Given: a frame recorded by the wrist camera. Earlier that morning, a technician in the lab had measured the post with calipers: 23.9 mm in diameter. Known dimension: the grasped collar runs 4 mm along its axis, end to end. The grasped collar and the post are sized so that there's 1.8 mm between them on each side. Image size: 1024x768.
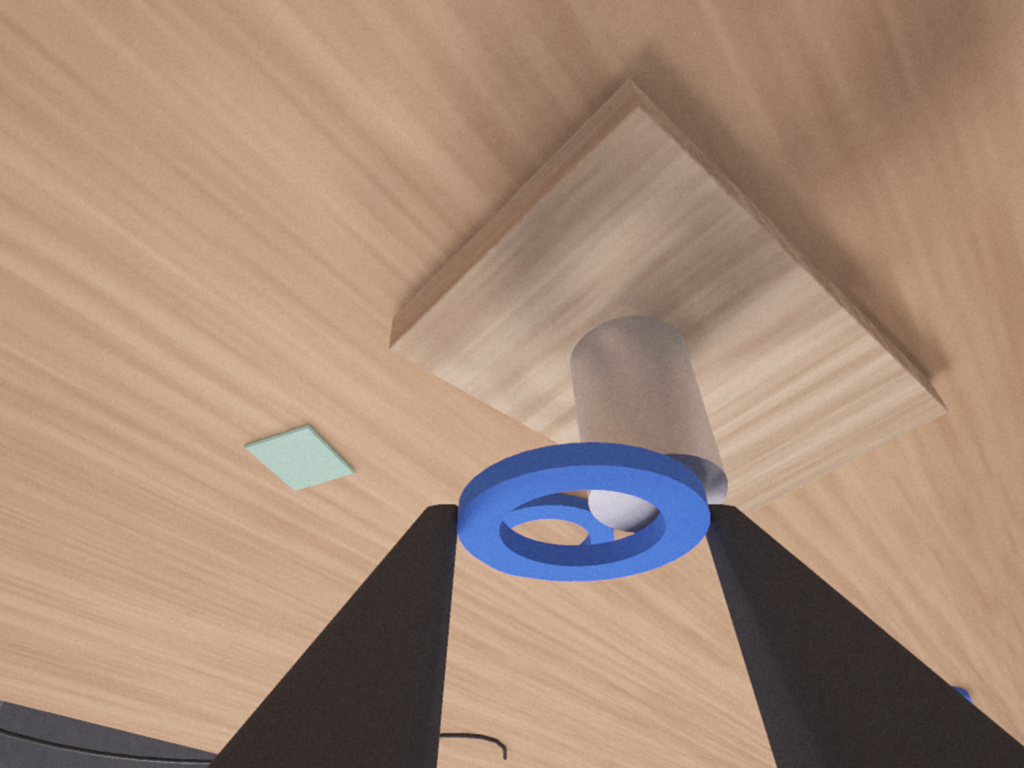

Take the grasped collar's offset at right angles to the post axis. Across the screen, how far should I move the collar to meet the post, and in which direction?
13.3 mm to the right
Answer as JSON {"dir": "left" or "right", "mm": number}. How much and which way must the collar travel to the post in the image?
{"dir": "right", "mm": 13.3}
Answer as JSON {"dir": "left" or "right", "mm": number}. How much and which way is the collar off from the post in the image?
{"dir": "left", "mm": 13.3}
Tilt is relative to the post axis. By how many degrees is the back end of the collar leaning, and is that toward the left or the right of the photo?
3°, toward the left.
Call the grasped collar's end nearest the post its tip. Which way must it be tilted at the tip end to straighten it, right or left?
left
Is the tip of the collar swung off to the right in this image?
Yes.
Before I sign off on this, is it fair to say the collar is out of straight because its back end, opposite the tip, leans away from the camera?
Yes
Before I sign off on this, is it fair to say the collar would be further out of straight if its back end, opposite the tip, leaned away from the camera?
Yes
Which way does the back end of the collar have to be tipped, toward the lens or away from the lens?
Toward the lens
